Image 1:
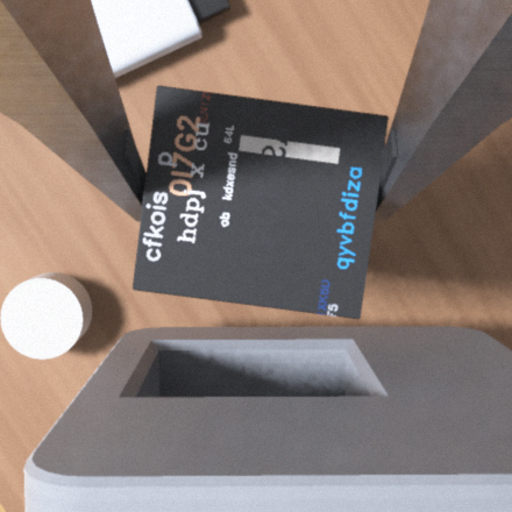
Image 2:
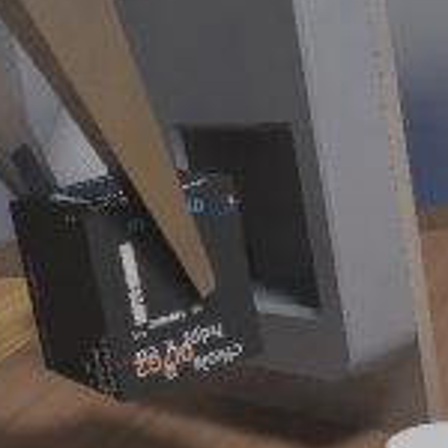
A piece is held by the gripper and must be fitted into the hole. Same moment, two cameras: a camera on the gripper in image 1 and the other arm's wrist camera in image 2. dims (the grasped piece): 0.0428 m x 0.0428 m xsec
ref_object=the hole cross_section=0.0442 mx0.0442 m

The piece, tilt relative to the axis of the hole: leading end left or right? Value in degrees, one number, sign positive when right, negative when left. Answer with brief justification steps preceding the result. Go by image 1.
Leading end at [248, 289]
30 mm back along its center line: [266, 149]
If it were straight, that would be at [247, 147]
The difference has a component of 18.5 px right
At about 4.75 px/mm, that's 18.5 / 4.75 = 3.9 mm
Its back end leans asin(3.9 / 30) = 7° that way, so its leading end points left
Answer: -7
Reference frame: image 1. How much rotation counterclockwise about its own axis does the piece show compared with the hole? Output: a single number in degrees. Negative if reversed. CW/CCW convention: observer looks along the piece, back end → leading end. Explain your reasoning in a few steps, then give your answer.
Across its leading end, its midline runs from [148, 276] to [347, 302]
Matched to the hole, that would run from [148, 276] to [347, 301]
So it's rolled about 1° clockwise
Answer: -1
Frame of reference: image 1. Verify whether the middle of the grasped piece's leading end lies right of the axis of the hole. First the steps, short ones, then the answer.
Leading end at [248, 289], hole at [253, 364]
Gap along the axis ≈ 15.0 mm
Pushed straight in, it lands at [248, 358]
Its miss has a component of 5.0 px left
Scale that way ≈ 4.73 px/mm
Offset = 5.0 / 4.73 = 1.1 mm
Answer: No
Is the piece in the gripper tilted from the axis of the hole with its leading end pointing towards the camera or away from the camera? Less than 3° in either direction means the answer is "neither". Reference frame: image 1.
neither
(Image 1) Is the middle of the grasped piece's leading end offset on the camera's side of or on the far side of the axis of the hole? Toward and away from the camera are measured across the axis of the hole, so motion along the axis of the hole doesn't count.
Far side
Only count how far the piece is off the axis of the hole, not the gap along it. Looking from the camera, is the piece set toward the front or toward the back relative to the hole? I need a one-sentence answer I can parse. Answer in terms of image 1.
It is set toward the back.
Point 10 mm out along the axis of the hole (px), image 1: [253, 316]
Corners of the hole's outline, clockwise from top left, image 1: [158, 341], [345, 341], [375, 393], [131, 394]
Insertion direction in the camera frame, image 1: [0.00, 1.00, 0.08]
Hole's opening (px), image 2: [243, 219]
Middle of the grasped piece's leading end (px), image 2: [202, 255]
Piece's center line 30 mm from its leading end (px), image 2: [94, 289]
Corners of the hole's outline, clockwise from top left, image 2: [175, 132], [286, 131], [316, 312], [206, 296]
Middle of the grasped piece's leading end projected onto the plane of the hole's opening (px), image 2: [249, 239]
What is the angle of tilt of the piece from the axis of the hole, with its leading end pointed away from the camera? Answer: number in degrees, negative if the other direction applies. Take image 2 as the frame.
-7
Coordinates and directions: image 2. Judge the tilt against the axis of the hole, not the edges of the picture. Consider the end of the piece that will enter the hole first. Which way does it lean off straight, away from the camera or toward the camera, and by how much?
Toward the camera, 7°
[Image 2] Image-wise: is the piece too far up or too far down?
Too far down
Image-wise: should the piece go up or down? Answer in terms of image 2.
Up
